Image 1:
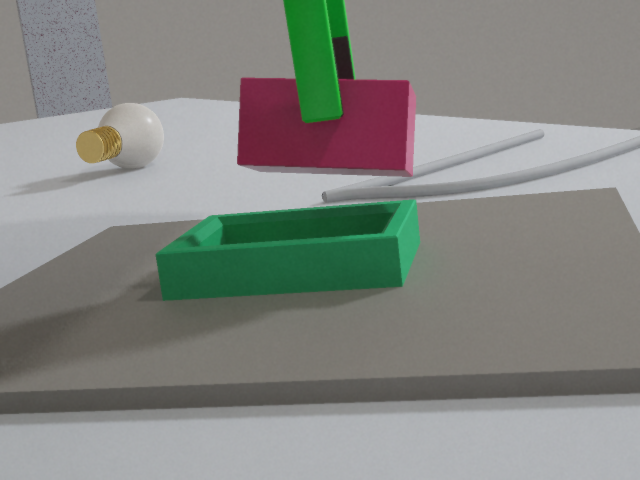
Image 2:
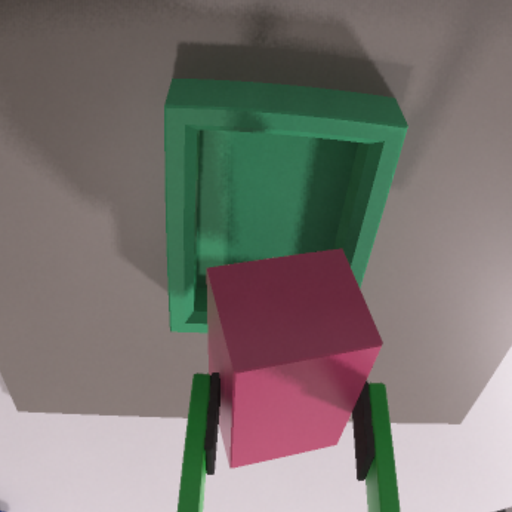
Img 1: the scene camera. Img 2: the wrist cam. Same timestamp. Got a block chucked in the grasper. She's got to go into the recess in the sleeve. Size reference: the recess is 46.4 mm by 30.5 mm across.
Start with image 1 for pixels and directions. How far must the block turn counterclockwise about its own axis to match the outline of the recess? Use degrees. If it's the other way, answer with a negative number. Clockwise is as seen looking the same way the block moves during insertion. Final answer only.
-2
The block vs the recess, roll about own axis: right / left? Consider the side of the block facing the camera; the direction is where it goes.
right
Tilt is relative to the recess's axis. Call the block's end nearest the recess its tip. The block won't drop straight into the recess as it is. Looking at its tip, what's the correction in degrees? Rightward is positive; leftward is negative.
+9°
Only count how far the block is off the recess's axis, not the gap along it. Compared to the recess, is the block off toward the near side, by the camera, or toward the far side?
Toward the near side, 2 mm.
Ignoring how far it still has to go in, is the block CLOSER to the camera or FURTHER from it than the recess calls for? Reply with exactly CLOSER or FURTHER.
CLOSER
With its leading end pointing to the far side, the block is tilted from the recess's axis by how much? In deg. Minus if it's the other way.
-12
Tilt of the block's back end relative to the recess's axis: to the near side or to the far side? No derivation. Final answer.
far side
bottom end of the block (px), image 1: (327, 171)
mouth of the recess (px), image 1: (292, 224)
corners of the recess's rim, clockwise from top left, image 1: (185, 245), (222, 218), (392, 204), (376, 231)
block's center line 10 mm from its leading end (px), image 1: (329, 130)
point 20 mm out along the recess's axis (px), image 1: (282, 144)
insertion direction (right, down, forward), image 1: [0.12, 0.97, 0.22]
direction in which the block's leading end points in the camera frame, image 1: [-0.04, 1.00, 0.01]
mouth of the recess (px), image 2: (271, 241)
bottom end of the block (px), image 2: (266, 323)
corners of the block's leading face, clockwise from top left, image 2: (206, 266), (341, 247), (310, 364), (208, 384)
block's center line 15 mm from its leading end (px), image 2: (287, 389)
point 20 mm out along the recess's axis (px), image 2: (274, 315)
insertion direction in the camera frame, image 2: [-0.05, -0.81, 0.59]
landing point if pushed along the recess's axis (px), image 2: (265, 279)
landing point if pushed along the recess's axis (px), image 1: (333, 221)
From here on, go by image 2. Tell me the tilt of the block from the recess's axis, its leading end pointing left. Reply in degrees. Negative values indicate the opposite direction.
13
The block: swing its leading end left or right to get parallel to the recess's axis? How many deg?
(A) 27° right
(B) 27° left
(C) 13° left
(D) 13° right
D
